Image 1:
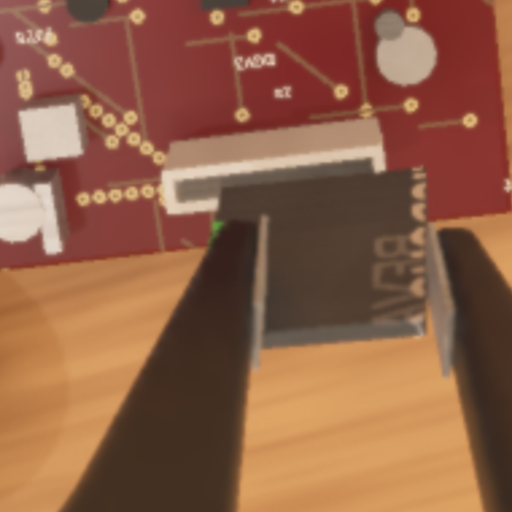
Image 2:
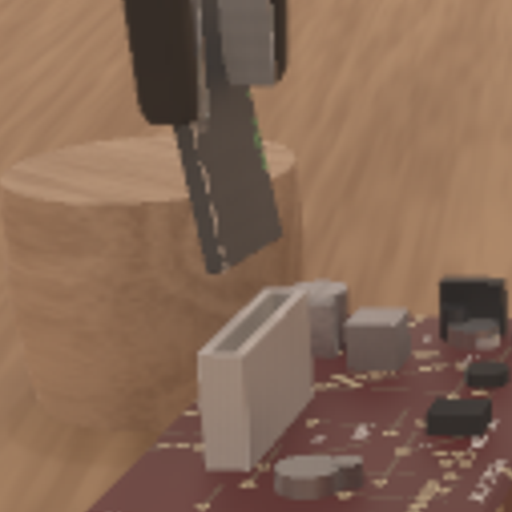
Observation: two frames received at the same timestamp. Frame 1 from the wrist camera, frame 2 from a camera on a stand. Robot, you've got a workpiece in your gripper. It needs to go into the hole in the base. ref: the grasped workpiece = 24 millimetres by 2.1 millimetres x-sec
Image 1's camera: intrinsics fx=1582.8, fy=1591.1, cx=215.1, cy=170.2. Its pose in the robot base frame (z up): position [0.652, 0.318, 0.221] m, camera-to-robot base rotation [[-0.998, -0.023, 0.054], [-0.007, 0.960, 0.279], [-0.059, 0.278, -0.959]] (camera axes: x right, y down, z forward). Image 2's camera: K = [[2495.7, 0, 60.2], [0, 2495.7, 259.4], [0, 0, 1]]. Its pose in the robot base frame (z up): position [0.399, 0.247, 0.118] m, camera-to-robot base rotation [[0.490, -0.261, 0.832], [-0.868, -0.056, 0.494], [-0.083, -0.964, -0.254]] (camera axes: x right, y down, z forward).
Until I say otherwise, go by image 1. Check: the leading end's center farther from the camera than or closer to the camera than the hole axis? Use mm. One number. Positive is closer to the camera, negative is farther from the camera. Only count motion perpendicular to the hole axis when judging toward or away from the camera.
2.7
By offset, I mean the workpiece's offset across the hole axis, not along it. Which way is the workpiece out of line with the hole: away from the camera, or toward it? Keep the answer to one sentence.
It is out of line toward the camera.
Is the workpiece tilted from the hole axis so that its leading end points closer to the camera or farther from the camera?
Closer
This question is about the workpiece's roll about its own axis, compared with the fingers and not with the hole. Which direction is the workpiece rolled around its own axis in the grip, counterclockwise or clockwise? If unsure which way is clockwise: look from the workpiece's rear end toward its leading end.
Counterclockwise
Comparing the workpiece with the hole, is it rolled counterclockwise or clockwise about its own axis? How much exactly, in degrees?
1 degree counterclockwise
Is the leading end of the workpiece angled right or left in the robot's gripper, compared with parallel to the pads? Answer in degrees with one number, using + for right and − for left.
3
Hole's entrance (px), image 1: [273, 180]
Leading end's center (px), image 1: [323, 184]
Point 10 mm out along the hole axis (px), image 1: [271, 204]
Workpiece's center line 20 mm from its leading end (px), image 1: [312, 274]
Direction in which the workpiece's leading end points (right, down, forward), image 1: [0.12, -0.47, 0.88]
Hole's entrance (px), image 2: [254, 321]
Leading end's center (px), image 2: [246, 255]
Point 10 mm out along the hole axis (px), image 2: [248, 240]
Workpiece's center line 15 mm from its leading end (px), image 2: [218, 129]
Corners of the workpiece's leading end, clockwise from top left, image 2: [207, 275], [267, 239], [283, 236], [224, 272]
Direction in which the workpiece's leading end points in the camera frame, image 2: [0.23, 0.97, 0.09]
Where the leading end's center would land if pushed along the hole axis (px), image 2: [252, 337]
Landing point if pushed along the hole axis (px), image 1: [323, 161]
